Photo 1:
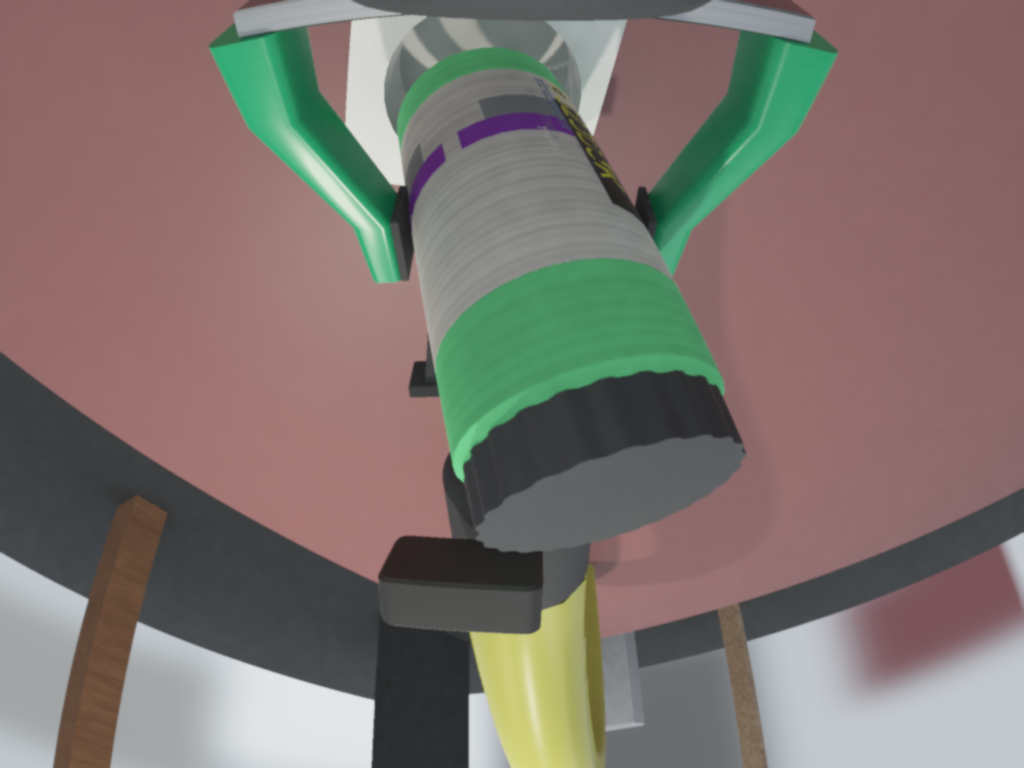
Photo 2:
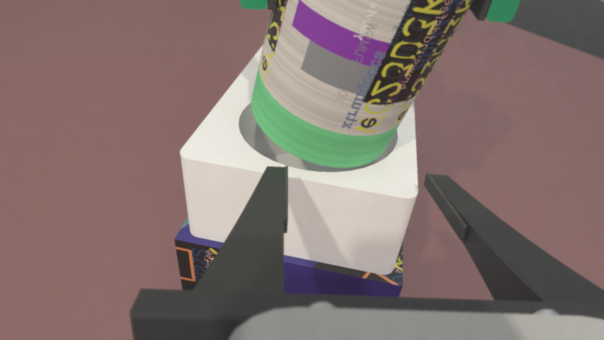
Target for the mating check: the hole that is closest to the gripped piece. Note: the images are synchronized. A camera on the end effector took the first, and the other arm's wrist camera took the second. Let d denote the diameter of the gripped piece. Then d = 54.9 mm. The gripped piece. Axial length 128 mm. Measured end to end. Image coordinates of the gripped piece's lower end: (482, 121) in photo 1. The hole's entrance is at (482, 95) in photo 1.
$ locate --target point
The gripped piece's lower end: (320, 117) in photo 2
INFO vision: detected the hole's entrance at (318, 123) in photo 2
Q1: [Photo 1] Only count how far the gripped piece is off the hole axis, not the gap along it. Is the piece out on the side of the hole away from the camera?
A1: Yes

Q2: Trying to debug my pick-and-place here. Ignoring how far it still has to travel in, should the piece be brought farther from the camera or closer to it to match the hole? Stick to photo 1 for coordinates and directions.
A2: Closer

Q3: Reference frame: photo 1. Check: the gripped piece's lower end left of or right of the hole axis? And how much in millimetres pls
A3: 0 mm

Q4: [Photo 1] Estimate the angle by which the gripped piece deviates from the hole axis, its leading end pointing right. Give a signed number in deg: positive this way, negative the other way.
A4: -12

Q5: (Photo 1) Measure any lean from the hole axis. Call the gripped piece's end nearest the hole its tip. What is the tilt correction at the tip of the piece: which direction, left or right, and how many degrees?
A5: Right, 12°

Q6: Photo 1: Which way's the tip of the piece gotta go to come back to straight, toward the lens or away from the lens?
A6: Away
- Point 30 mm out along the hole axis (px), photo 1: (480, 129)
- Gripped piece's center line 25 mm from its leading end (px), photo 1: (498, 163)
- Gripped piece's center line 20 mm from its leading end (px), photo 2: (337, 75)
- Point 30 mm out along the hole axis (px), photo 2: (326, 52)
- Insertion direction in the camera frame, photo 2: [-0.07, 0.80, 0.60]
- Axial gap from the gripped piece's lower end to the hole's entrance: 7 mm
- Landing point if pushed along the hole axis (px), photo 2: (318, 132)
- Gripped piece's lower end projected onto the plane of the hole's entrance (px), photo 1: (482, 113)

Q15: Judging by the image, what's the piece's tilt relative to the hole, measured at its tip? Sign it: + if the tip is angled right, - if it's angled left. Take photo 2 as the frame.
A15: -12°

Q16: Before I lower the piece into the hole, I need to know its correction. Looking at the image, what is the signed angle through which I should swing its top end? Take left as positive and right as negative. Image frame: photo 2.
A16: 12°

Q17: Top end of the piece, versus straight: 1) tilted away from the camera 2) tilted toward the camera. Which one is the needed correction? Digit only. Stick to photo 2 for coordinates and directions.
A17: 1
